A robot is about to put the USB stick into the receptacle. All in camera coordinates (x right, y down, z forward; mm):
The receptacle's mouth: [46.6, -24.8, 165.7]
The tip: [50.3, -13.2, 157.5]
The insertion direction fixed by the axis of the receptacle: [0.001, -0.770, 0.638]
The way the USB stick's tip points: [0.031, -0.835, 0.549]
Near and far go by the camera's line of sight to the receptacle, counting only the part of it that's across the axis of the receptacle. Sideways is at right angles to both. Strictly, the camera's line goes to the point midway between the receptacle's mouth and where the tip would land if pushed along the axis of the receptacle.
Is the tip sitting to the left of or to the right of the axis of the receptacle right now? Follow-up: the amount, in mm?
Right, 3 mm
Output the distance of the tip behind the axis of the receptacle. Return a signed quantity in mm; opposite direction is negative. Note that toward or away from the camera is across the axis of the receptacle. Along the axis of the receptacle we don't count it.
2
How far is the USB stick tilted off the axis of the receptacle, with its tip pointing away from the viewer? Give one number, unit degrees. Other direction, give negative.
-5
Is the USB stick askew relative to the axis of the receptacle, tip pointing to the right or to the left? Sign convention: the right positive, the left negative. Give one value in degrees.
4
